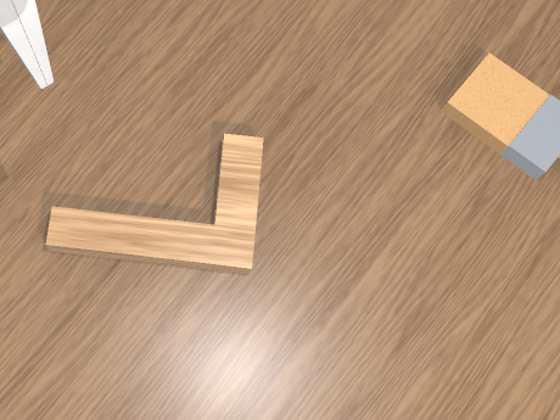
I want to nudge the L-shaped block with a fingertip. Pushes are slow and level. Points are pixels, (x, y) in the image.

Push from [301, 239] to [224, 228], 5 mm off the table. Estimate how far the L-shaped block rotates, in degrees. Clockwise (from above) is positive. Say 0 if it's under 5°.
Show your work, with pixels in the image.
In the image, it goes mostly left.
The center of mass is at [179, 222].
The push's line passes through the center of mass.
Pushing left, through the center of mass, slides it with almost no turn.
Answer: 0
